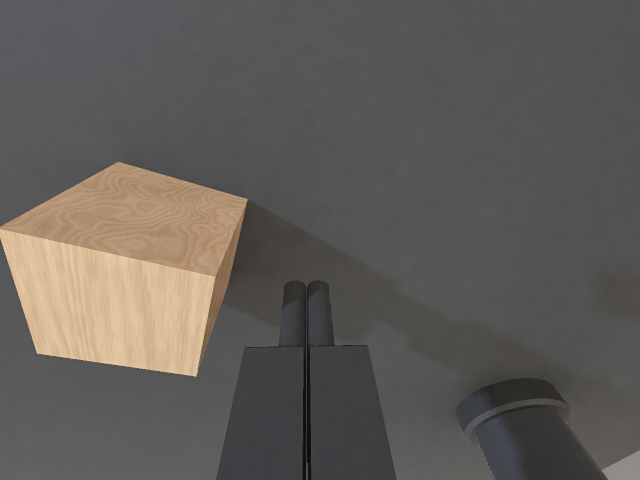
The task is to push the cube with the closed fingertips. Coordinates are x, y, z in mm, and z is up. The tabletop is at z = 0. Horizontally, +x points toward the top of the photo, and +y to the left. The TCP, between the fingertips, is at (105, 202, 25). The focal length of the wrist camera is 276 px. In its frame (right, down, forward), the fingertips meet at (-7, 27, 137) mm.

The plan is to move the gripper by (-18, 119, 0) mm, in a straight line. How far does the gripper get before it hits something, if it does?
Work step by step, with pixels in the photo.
Path of the gripper's tip: (306, 295) to (78, 327)
Height above the table: 25 mm to 25 mm
After 21 mm, a finger hits the cube at (202, 343).
Answer: About 21 mm

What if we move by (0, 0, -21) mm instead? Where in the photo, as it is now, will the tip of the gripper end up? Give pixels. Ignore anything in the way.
(306, 268)

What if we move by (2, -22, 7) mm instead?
(352, 302)

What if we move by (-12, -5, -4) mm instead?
(317, 306)

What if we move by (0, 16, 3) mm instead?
(273, 301)
